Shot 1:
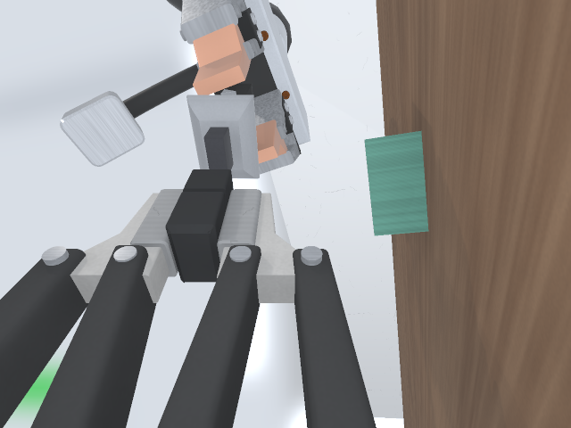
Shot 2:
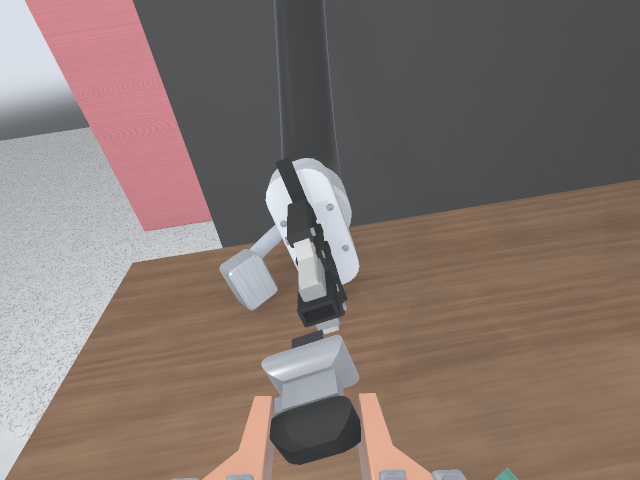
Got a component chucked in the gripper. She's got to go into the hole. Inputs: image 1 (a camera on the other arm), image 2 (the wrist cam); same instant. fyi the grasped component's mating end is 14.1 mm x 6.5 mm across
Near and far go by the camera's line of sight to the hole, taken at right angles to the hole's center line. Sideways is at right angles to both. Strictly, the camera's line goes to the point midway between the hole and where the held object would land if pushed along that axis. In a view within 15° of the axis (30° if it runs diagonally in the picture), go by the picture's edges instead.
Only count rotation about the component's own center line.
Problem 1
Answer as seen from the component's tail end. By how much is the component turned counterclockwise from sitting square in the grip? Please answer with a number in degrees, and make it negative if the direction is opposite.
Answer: 19
